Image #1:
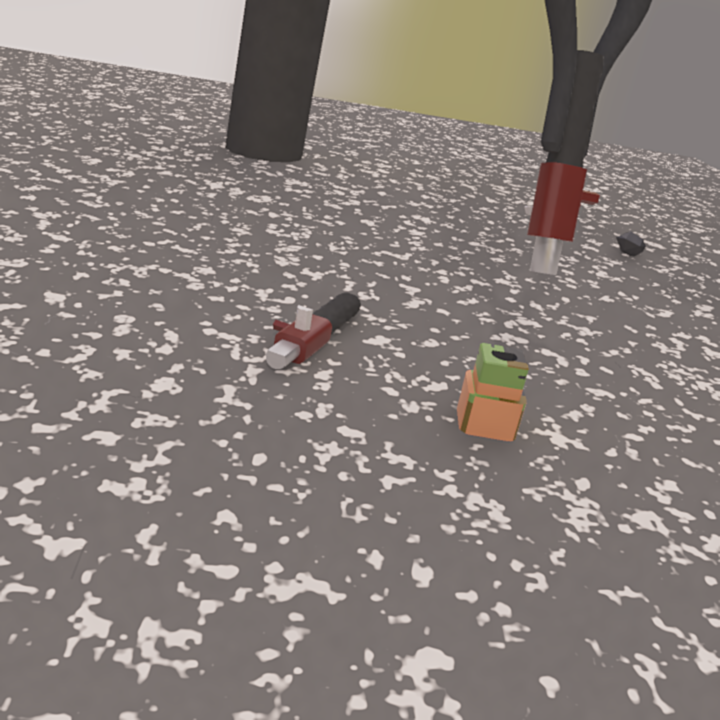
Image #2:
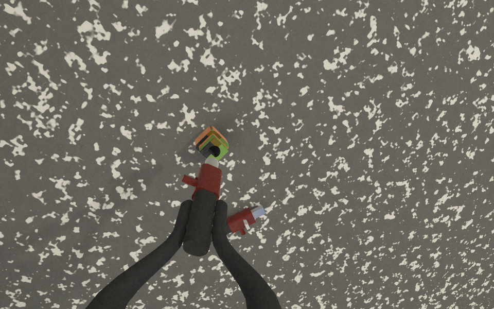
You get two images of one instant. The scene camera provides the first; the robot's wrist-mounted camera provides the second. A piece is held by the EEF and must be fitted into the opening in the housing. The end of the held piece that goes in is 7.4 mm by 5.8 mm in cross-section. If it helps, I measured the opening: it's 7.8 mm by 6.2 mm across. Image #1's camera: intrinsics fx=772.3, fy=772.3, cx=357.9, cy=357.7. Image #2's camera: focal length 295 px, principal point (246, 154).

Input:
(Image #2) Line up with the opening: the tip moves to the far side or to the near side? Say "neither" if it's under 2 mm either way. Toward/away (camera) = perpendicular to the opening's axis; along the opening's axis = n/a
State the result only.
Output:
far side

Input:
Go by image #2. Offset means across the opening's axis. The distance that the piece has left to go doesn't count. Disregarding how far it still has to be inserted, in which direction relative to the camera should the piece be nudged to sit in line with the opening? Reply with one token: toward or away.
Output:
away

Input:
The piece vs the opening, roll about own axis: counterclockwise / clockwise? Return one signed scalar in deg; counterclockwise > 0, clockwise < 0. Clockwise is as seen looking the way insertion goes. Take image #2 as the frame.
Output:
20.7

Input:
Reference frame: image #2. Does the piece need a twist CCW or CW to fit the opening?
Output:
It needs a 20.7° twist CW.

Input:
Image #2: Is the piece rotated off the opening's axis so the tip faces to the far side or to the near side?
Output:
near side

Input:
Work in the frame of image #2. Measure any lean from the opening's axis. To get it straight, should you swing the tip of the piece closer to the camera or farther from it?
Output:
farther

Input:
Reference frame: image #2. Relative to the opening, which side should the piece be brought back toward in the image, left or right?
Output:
Right

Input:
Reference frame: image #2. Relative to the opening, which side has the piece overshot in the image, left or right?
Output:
Left

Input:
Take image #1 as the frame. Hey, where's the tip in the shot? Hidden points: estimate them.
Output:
(543, 272)

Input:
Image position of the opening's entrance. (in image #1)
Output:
(504, 355)

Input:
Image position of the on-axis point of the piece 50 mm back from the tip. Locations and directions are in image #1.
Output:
(579, 86)

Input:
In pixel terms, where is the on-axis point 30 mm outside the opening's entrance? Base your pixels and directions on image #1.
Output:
(531, 258)

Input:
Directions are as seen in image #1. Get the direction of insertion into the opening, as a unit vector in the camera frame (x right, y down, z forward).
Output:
[-0.16, 0.88, 0.44]

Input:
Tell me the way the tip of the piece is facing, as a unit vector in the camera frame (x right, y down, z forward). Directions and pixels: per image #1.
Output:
[-0.15, 0.97, 0.17]

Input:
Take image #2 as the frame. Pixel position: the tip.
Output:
(211, 162)

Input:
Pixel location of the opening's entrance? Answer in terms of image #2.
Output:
(214, 151)

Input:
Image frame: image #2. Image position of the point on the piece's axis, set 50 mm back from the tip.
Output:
(198, 231)

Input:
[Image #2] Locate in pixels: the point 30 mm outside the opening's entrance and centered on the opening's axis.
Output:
(220, 169)

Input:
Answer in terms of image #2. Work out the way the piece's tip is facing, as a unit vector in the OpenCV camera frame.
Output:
[0.00, -0.52, 0.86]

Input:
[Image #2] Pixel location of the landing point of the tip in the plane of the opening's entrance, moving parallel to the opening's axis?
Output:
(207, 147)

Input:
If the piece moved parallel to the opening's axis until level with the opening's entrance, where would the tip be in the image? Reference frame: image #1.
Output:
(519, 356)
